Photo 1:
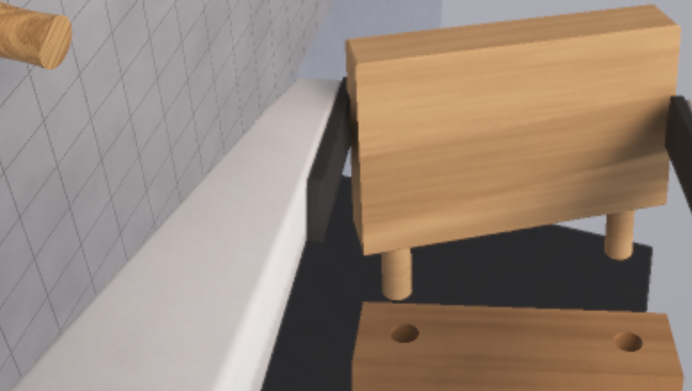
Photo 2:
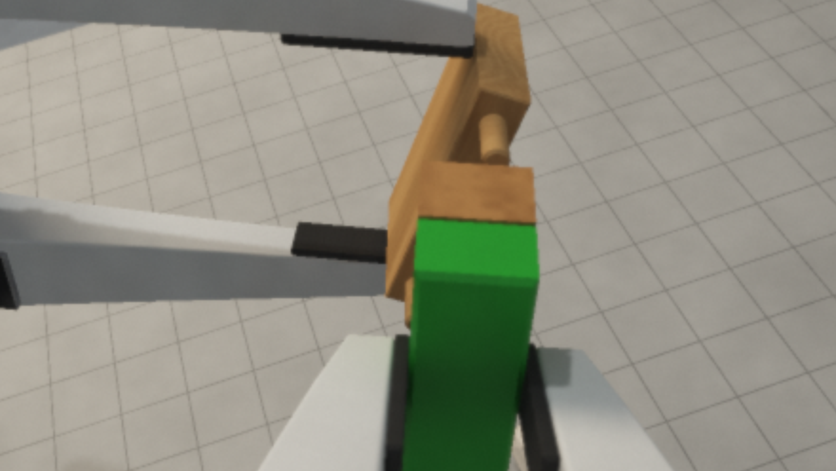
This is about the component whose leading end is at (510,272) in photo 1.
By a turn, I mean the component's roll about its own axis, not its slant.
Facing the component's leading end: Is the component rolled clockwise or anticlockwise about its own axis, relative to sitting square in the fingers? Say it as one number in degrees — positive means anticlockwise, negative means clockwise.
-17

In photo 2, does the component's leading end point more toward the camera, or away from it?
toward

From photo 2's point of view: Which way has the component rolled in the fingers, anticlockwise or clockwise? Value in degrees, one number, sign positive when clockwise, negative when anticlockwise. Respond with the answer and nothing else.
17

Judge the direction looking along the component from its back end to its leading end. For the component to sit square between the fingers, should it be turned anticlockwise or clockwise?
clockwise

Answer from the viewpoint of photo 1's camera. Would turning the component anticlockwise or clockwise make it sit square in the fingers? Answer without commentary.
clockwise
